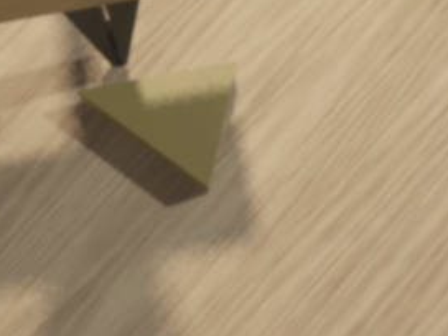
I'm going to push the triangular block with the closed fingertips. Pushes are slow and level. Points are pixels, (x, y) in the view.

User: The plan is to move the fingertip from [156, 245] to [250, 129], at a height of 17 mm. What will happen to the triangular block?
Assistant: It slides, and turns counterclockwise by about 50° (seen from above).
